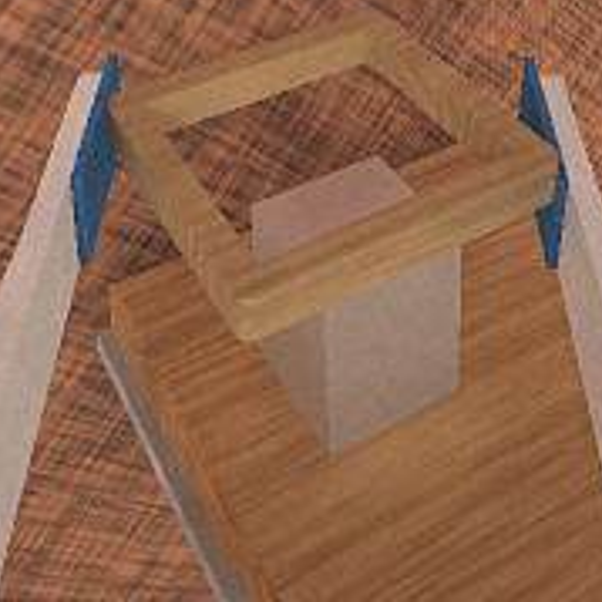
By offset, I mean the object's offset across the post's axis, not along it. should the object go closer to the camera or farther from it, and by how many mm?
farther from the camera, 20.9 mm
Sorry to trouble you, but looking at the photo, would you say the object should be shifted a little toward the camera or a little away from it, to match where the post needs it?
away
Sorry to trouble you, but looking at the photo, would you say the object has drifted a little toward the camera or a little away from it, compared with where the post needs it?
toward
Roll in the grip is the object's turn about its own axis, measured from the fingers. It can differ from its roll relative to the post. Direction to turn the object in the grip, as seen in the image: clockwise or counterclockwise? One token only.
clockwise
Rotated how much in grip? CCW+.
+30°
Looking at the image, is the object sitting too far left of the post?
Yes
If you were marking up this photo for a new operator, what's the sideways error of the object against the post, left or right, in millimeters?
Left, 4.1 mm
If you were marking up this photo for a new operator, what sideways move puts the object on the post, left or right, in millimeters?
Right, 4.1 mm
